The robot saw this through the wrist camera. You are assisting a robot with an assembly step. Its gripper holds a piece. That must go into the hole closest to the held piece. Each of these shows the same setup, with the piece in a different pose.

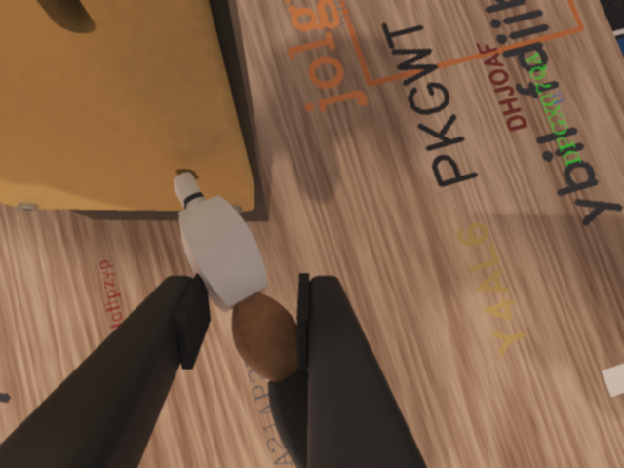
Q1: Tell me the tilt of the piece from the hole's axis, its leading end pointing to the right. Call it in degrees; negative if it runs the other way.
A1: -28
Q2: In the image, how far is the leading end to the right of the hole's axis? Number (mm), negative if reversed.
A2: -0.9
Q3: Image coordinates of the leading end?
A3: (182, 181)
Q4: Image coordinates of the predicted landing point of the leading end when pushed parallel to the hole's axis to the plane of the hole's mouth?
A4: (183, 164)
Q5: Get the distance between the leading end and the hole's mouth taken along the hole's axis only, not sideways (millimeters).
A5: 3.2 mm

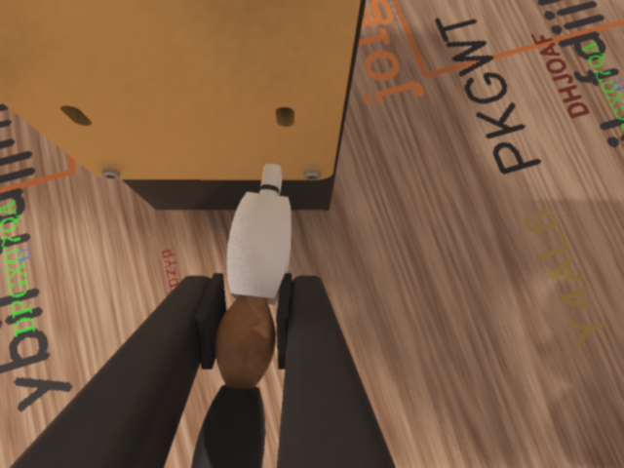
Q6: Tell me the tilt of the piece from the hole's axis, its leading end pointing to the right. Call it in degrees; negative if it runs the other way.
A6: 7
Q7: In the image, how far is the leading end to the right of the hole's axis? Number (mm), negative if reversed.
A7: -2.1
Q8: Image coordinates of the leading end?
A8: (273, 171)
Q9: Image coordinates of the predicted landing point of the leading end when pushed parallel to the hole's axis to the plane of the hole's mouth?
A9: (274, 117)
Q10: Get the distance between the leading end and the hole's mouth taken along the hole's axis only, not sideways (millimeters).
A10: 11.4 mm

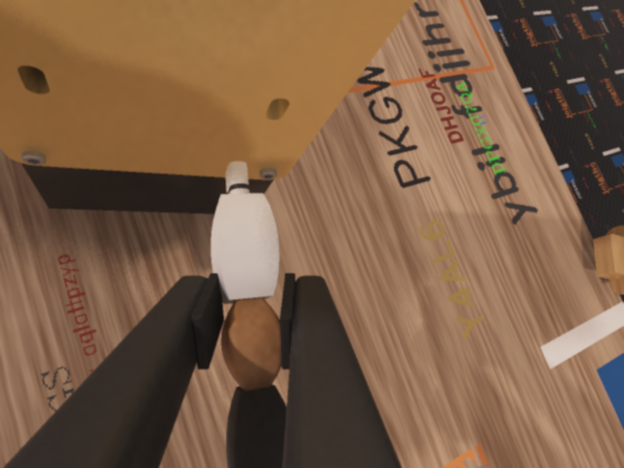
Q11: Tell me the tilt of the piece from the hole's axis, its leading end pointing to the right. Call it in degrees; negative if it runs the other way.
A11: -3
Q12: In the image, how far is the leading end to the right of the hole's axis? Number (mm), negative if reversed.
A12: -8.4
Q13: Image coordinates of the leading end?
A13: (235, 168)
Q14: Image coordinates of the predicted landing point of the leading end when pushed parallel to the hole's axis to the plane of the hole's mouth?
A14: (233, 113)
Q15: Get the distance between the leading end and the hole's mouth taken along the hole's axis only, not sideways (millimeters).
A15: 11.7 mm

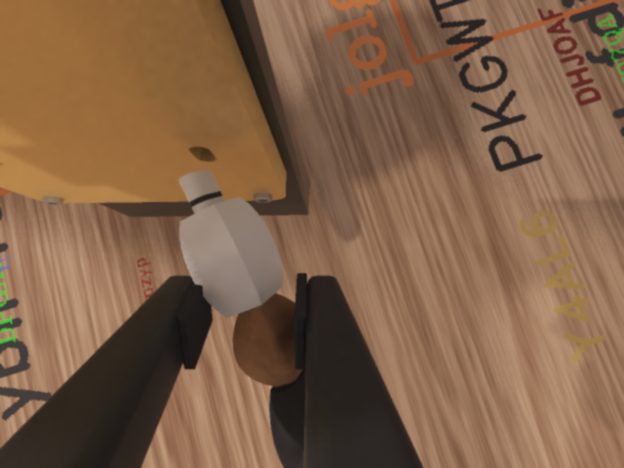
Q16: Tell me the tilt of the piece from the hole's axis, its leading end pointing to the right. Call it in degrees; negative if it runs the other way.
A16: -27
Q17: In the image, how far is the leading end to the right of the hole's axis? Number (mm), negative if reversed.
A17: -1.3
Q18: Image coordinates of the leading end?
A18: (194, 174)
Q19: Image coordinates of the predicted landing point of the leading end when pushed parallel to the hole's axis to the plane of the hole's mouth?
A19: (195, 152)
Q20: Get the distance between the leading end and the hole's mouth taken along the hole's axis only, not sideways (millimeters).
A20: 3.9 mm

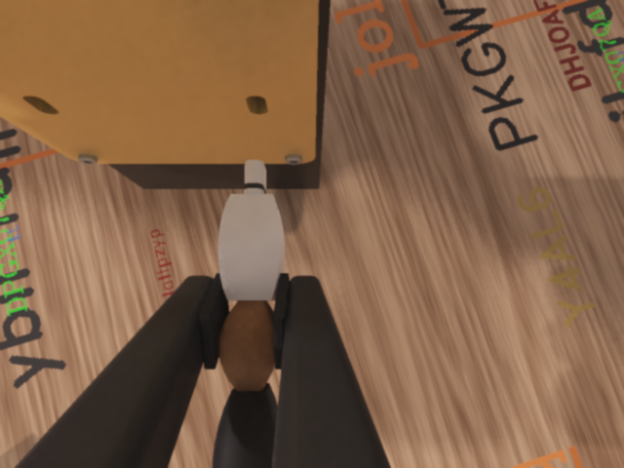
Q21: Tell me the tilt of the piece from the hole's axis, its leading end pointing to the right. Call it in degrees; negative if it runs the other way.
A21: 0
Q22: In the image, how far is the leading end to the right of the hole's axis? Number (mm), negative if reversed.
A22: 0.0
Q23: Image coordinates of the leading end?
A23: (255, 166)
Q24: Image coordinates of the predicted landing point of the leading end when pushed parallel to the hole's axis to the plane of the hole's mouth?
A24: (257, 105)
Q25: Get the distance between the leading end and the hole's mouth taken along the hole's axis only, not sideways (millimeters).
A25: 12.0 mm

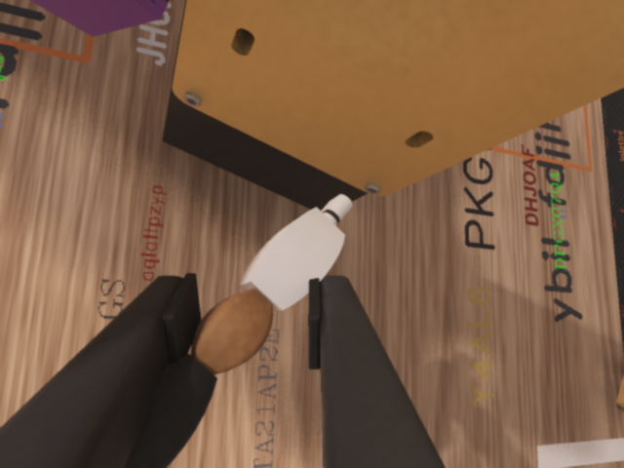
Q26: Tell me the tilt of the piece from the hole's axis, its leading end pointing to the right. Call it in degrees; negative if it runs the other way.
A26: 19
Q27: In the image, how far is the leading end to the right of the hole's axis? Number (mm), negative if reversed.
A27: -11.4
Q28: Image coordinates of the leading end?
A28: (341, 203)
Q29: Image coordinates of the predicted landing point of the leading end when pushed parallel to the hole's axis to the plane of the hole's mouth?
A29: (369, 117)
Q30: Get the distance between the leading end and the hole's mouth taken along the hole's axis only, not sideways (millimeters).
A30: 20.3 mm

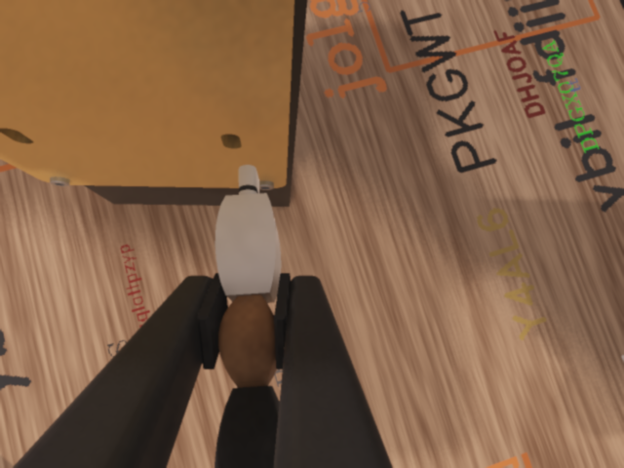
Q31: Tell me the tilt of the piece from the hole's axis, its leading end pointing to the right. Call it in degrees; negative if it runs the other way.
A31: -2
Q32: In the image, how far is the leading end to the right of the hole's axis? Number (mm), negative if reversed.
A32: 3.6
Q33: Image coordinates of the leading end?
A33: (249, 173)
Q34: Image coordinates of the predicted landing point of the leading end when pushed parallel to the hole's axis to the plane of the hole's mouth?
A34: (249, 140)
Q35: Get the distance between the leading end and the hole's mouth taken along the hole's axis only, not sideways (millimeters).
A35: 6.8 mm

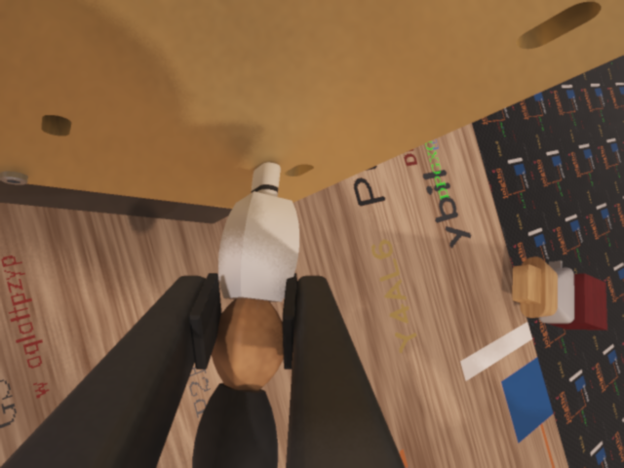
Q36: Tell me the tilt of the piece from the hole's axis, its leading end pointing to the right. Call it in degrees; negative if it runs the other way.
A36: 6
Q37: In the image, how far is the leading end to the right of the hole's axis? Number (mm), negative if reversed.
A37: -6.1
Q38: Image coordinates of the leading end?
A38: (266, 168)
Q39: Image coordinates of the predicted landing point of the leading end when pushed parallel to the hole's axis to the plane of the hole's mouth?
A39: (266, 167)
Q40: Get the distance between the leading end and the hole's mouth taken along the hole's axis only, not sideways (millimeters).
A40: 0.3 mm
